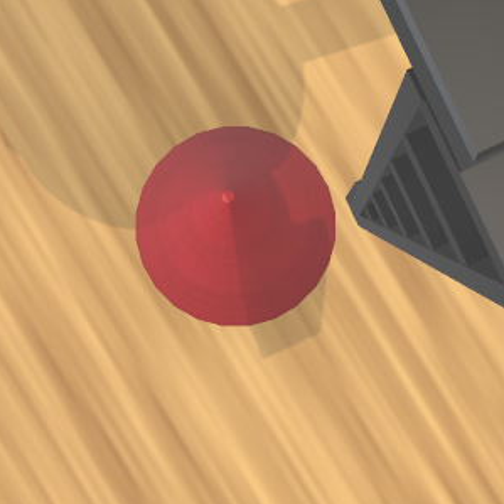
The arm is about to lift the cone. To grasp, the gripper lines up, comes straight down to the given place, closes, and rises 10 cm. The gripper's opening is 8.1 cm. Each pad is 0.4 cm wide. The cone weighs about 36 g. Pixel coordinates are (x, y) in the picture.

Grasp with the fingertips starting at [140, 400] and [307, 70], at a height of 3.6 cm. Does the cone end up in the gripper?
Yes
